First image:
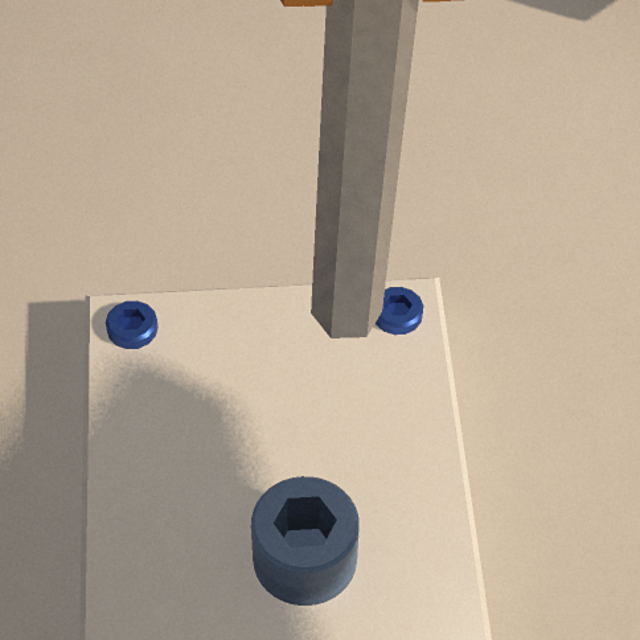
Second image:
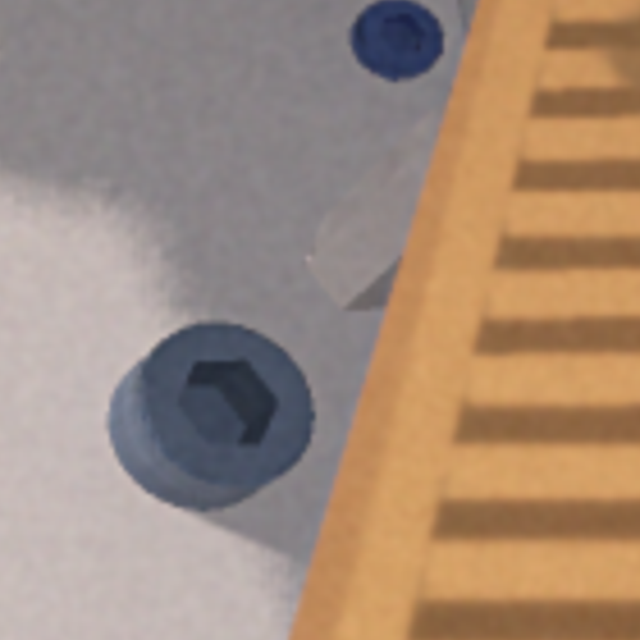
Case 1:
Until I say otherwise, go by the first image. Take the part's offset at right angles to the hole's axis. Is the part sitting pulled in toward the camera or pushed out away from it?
Pushed out away from the camera, 1 mm.
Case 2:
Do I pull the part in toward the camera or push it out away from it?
Pull it in toward the camera, 1 mm.
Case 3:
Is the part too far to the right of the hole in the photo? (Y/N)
Y
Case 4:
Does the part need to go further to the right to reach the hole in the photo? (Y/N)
N
